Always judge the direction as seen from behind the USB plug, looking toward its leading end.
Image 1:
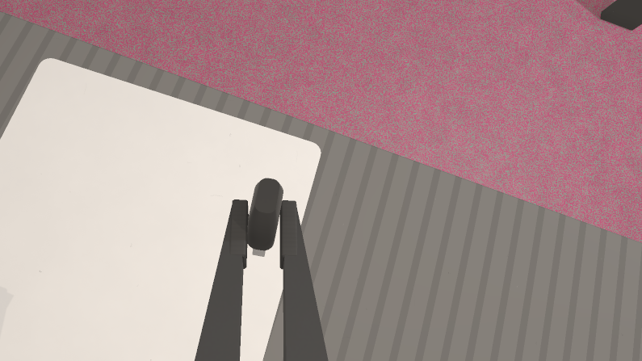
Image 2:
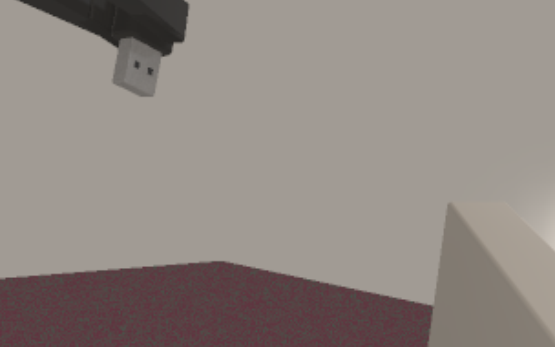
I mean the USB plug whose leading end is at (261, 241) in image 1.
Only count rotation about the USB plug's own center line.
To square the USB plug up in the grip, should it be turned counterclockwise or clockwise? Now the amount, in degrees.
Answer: 9 degrees counterclockwise
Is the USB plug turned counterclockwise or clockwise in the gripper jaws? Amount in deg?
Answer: 9 degrees clockwise
